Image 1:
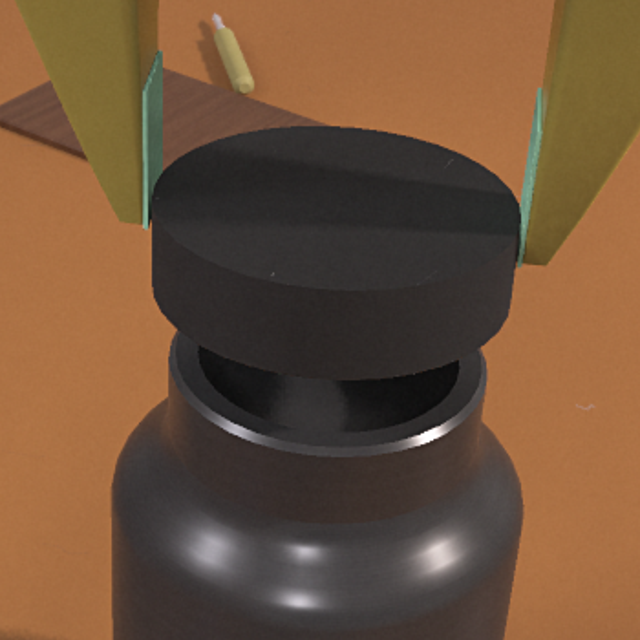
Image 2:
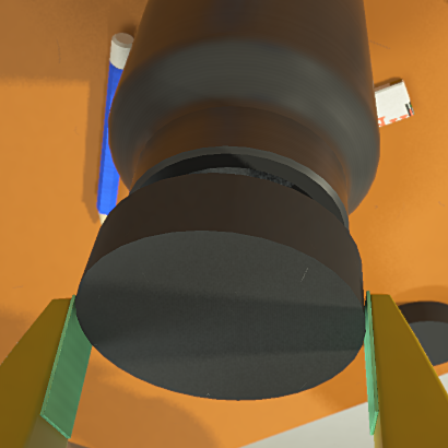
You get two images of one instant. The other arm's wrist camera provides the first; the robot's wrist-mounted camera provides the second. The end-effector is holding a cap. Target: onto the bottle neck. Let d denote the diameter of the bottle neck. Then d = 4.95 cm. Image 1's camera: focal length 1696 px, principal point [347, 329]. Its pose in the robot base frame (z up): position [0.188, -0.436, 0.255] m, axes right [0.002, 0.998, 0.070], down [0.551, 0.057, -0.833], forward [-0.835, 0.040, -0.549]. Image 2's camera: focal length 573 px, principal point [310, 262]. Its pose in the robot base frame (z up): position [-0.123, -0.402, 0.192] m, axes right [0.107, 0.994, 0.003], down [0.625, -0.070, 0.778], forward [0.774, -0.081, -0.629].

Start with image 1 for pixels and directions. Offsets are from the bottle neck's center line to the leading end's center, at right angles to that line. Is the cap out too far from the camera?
Yes
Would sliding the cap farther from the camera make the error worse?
Yes
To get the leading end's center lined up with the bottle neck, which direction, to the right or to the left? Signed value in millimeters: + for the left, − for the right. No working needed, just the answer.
-0.4
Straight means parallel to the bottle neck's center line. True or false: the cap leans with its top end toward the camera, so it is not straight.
False
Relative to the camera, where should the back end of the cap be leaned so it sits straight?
Toward the camera
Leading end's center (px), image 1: [331, 285]
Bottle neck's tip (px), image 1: [329, 353]
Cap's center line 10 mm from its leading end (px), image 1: [335, 227]
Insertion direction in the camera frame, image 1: [-0.07, 0.83, 0.55]
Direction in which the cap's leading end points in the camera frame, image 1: [-0.06, 0.86, 0.50]
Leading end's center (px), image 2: [231, 274]
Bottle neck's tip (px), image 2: [238, 236]
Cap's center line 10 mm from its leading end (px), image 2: [225, 312]
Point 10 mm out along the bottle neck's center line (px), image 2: [234, 271]
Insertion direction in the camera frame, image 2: [0.00, -0.78, 0.63]
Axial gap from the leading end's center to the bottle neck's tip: 11.6 mm
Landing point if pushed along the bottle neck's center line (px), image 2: [235, 232]
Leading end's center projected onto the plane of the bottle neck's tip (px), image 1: [327, 349]
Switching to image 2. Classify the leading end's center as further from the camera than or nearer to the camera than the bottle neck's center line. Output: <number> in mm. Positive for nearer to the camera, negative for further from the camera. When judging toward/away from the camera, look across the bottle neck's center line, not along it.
1.2
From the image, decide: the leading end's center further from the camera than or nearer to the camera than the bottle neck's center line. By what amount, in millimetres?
Nearer, 1.2 mm
